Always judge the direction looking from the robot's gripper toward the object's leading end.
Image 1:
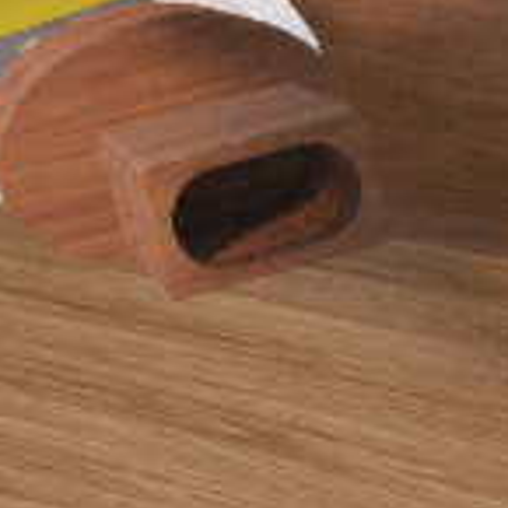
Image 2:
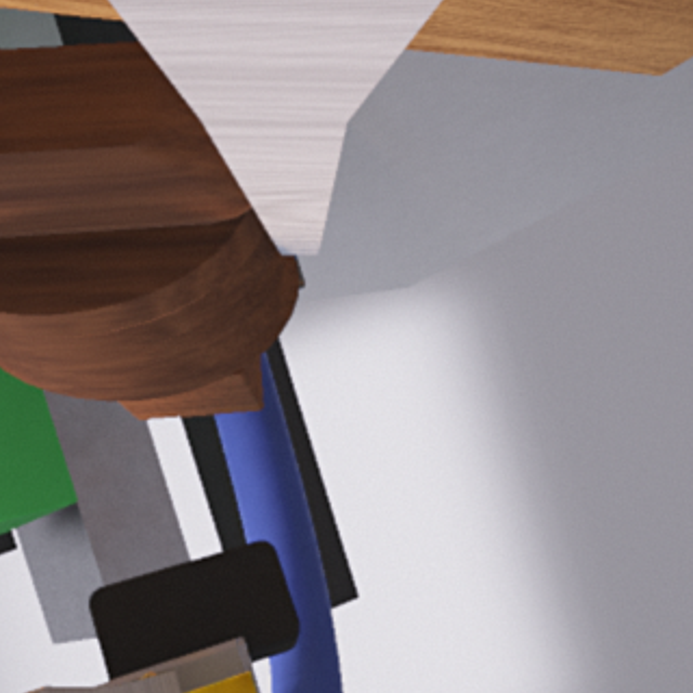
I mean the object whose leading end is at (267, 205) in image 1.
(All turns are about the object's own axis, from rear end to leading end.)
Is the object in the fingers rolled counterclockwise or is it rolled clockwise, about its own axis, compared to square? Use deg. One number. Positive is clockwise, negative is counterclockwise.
-5
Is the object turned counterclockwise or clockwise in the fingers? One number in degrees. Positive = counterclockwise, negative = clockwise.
5
